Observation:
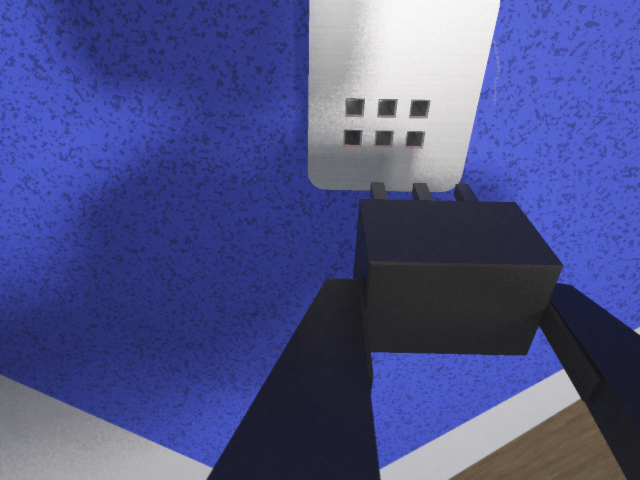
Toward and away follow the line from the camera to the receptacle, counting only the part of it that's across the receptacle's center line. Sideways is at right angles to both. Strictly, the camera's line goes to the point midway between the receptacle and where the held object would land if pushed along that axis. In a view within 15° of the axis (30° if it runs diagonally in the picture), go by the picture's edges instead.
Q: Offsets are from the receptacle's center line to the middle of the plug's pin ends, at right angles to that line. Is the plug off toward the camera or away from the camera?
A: away from the camera
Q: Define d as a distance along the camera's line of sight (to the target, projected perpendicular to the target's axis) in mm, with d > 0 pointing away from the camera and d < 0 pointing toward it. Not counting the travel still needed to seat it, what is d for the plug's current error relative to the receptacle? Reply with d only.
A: 5.6
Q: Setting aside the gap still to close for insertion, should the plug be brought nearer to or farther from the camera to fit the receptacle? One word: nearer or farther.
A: nearer
